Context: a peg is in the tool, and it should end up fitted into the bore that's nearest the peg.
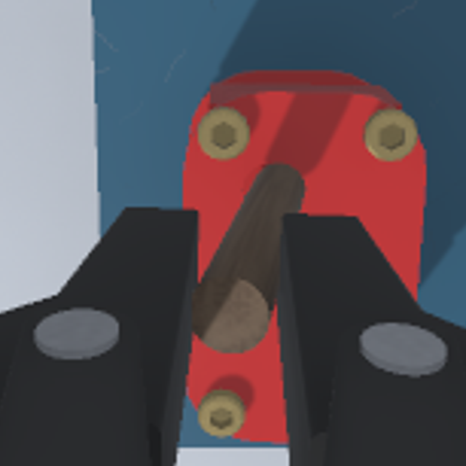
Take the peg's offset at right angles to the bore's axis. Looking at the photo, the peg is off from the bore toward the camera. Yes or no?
Yes

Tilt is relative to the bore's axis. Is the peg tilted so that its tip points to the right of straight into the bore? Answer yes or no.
yes

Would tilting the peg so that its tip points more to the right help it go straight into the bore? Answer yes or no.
no

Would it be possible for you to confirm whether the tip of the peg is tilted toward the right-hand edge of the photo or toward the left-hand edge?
It is tilted toward the right-hand edge.

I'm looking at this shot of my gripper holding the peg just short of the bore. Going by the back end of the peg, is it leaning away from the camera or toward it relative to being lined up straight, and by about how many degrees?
Toward the camera, 4.7°

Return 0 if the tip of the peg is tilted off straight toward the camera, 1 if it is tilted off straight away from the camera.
1

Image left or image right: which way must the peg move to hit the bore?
Image left
